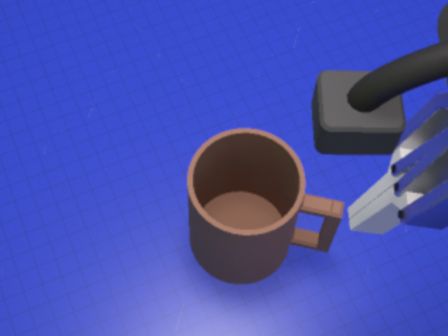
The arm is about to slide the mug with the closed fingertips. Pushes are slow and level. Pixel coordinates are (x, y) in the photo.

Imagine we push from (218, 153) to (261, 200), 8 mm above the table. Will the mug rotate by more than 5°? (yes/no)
yes
